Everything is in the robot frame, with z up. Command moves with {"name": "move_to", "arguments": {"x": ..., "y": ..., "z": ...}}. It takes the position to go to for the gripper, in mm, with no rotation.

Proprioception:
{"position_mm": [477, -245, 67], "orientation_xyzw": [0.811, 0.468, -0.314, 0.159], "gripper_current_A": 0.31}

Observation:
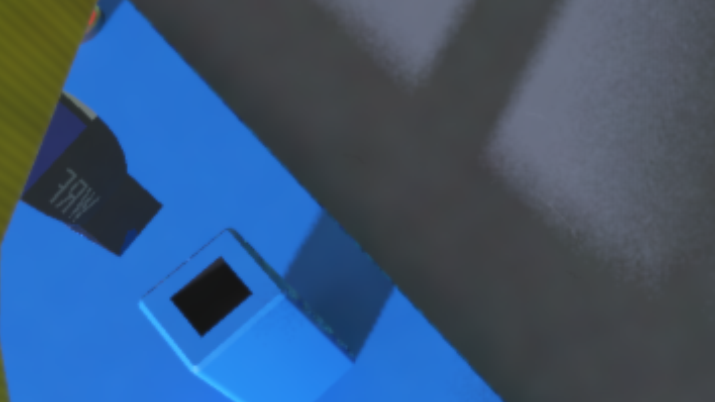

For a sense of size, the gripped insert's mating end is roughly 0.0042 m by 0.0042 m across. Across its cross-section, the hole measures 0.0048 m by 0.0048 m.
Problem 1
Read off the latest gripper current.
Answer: 0.31 A

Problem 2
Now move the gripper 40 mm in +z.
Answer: {"name": "move_to", "arguments": {"x": 477, "y": -245, "z": 107}}
